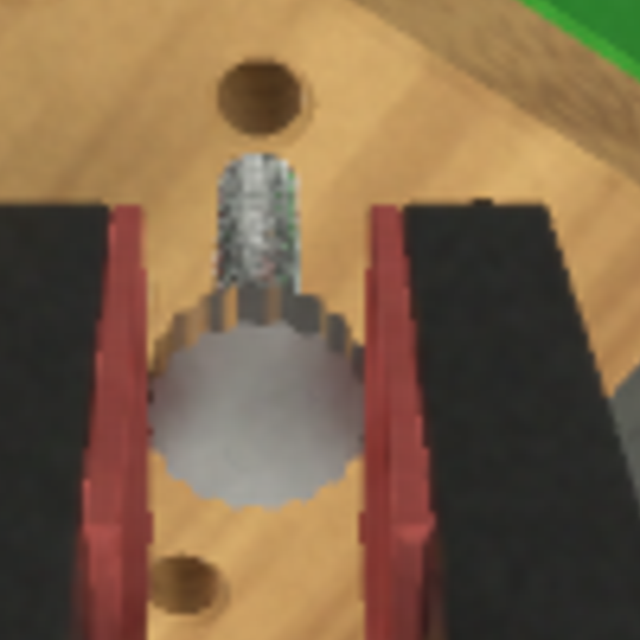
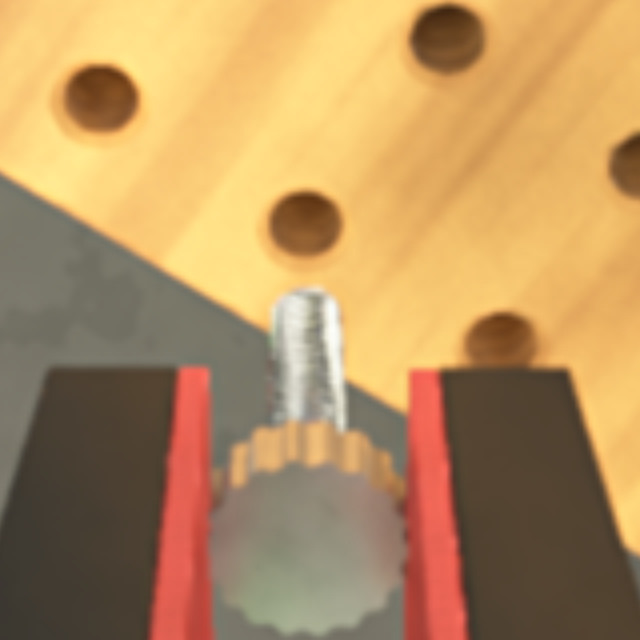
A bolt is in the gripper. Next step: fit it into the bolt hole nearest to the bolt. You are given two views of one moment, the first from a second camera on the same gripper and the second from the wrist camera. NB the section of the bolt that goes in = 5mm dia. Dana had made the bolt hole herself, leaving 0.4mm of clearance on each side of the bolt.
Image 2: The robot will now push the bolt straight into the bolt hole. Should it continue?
Yes. It's lined up and straight, so slide it straight in.
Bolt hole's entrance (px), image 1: [259, 103]
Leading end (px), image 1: [257, 185]
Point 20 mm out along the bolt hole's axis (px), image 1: [256, 258]
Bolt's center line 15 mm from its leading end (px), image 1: [258, 313]
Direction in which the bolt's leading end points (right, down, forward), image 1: [0.00, -0.46, 0.89]
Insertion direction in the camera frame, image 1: [0.01, -0.46, 0.89]
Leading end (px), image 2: [306, 315]
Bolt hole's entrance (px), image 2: [305, 229]
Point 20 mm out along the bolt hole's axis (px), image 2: [308, 377]
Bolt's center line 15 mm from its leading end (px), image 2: [306, 441]
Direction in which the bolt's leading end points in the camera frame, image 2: [0.00, -0.31, 0.95]
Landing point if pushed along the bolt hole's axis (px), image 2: [305, 233]
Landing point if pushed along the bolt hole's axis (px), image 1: [259, 99]

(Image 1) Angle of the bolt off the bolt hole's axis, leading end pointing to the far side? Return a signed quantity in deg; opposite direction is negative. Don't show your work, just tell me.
+0.2

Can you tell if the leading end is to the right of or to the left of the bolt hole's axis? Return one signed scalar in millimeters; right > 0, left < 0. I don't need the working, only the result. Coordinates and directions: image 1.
0
